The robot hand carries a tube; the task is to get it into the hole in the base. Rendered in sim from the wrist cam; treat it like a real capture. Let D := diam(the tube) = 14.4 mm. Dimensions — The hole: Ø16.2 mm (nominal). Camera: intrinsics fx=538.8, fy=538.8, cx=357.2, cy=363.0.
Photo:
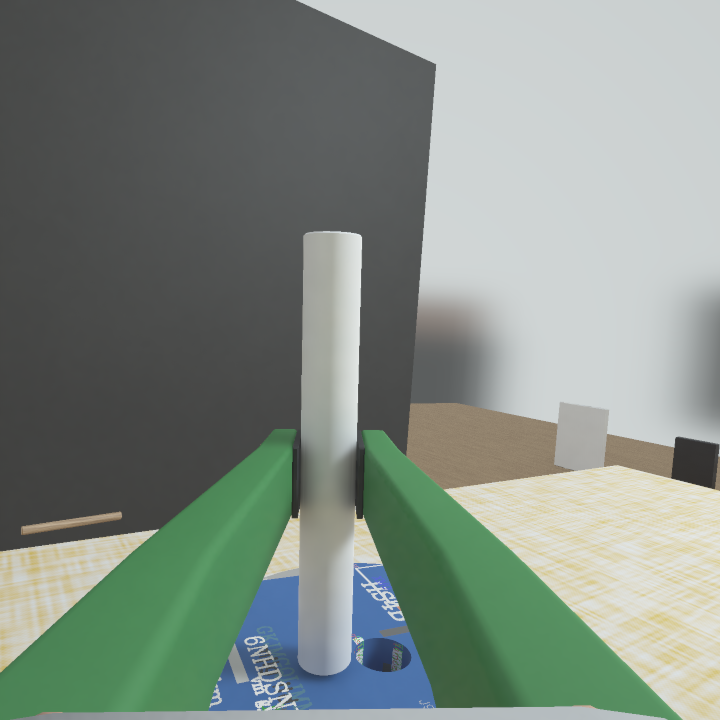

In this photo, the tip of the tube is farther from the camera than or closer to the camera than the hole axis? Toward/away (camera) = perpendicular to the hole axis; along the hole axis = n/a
Closer

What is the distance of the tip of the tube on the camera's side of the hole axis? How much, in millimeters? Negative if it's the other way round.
7.5

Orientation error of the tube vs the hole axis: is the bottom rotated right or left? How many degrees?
Right, 2 deg

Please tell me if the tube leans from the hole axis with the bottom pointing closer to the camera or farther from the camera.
Farther

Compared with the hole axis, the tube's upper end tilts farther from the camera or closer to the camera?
Closer

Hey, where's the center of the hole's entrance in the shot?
[382, 654]

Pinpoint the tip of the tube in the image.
[324, 657]

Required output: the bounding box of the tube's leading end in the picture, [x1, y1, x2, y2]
[297, 640, 351, 675]

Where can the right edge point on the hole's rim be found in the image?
[411, 656]

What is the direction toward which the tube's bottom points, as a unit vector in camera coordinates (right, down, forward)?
[-0.03, 0.99, 0.11]

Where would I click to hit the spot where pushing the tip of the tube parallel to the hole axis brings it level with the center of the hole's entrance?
[323, 665]
